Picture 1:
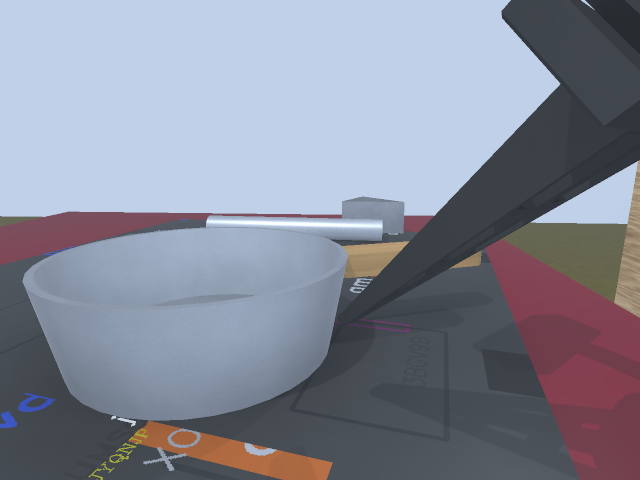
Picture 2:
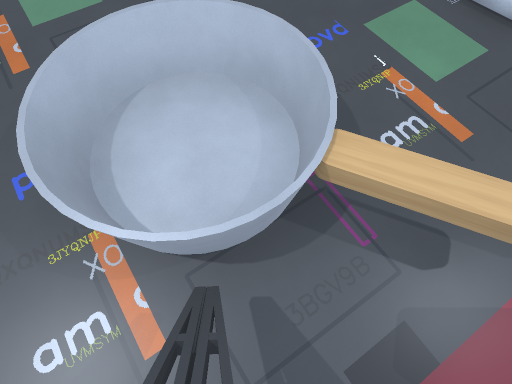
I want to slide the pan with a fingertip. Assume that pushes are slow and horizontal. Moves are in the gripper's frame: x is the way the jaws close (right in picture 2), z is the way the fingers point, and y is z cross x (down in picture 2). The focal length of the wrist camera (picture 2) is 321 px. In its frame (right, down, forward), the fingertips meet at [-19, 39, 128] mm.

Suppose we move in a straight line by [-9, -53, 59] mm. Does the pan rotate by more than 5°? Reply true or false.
false

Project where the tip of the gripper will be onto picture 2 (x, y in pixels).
[195, 132]

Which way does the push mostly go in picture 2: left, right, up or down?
up

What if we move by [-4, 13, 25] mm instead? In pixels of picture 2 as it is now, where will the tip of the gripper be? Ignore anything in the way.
[206, 279]
